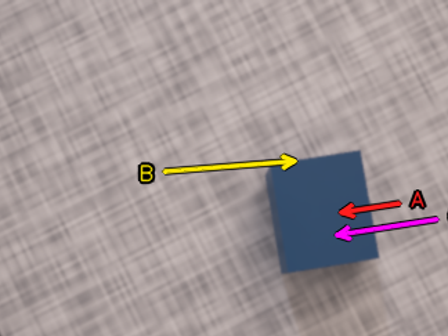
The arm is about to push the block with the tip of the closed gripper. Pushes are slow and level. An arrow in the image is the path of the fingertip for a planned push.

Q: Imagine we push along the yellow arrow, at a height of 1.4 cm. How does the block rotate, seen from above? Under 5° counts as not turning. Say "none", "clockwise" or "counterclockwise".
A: clockwise
